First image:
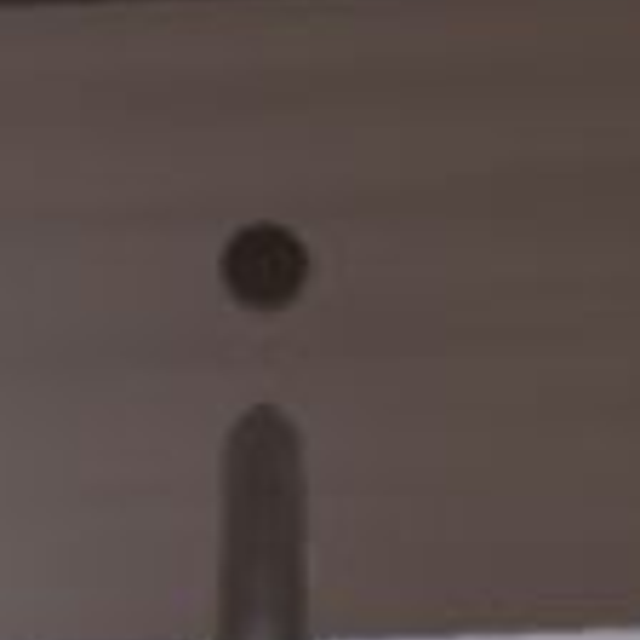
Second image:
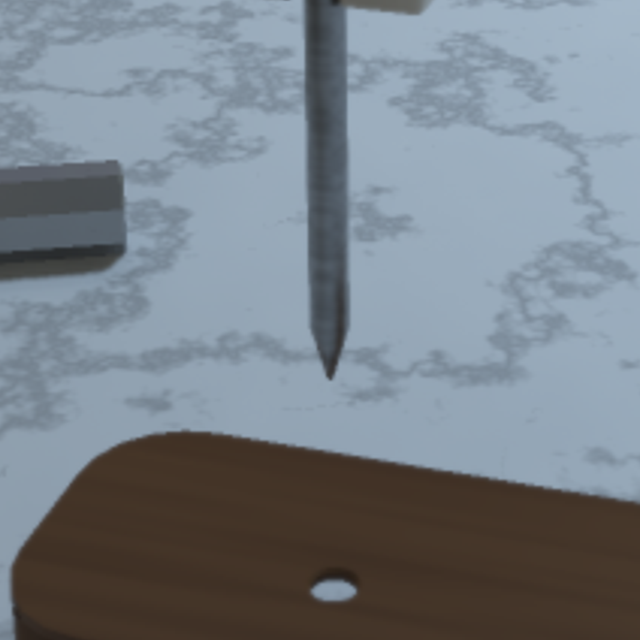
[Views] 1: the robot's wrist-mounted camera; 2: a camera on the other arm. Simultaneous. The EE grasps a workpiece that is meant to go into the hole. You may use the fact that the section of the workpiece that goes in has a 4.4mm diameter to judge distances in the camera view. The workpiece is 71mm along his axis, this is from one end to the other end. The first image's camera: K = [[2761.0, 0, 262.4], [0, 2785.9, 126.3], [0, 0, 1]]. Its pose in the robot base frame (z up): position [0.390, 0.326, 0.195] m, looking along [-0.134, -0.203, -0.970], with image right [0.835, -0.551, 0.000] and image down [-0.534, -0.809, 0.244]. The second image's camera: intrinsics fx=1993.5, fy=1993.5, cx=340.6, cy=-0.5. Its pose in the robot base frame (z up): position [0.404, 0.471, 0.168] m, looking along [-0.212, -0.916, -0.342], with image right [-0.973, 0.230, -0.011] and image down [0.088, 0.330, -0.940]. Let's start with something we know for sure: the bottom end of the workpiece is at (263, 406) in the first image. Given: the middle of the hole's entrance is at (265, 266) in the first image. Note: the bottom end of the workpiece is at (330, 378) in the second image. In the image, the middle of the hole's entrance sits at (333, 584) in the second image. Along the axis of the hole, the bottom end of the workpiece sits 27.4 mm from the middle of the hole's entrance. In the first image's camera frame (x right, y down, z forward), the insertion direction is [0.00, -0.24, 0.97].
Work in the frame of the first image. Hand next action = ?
It's lined up and straight, so slide it straight in.
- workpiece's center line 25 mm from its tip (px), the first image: (263, 594)
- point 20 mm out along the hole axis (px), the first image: (266, 369)
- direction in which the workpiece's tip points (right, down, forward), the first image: [0.00, -0.24, 0.97]
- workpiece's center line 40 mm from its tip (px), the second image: (325, 40)
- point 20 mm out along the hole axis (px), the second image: (331, 433)
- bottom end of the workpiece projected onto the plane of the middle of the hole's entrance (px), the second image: (333, 586)
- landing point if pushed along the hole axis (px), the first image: (263, 258)

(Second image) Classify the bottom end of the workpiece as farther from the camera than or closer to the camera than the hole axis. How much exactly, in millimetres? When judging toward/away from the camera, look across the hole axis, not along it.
0 mm

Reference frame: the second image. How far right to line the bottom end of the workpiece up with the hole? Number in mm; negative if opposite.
0
